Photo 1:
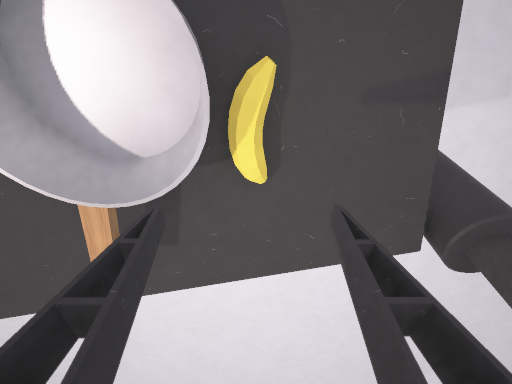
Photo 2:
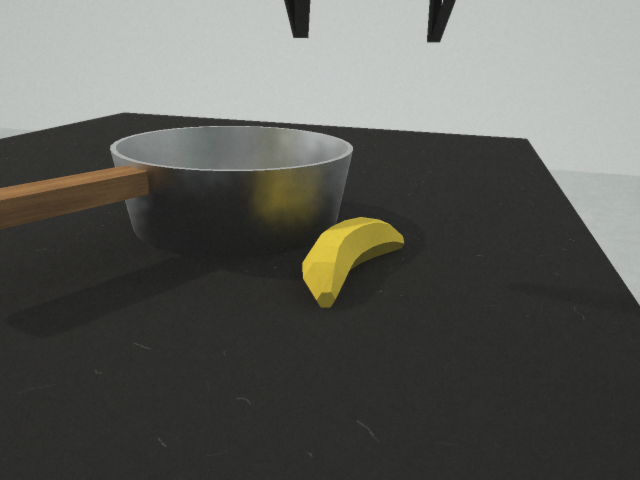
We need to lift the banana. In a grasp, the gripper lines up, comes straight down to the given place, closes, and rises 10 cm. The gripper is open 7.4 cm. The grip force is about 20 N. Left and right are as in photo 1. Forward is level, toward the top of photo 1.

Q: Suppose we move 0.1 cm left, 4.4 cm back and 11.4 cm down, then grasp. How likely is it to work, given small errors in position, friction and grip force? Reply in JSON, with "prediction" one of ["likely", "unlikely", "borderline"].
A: {"prediction": "borderline"}

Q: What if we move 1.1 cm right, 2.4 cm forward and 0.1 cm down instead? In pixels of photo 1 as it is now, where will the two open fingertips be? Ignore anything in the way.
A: [181, 164] and [367, 166]

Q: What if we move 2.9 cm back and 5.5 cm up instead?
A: [138, 383] and [355, 381]

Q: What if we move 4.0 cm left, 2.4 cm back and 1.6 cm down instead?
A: [105, 229] and [243, 230]

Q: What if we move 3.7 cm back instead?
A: [178, 269] and [319, 269]
